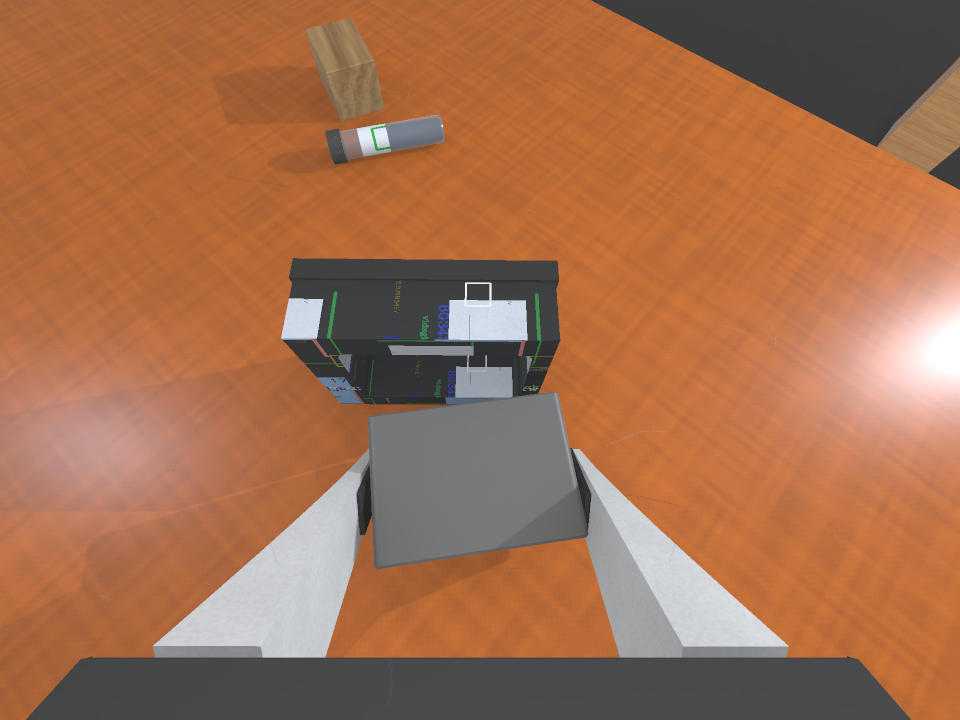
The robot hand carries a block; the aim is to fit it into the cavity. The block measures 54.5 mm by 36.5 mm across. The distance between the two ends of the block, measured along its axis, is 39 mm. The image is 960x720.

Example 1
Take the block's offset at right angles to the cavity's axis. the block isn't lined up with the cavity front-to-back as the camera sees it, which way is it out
back, away from the camera
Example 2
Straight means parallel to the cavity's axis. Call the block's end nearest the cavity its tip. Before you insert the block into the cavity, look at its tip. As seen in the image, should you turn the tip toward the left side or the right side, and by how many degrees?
The right side, 8 degrees
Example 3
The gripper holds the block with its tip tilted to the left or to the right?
The tip is tilted to the left.
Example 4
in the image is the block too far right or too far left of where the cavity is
too far right
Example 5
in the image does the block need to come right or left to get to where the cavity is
left
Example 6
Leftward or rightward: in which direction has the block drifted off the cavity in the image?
Rightward
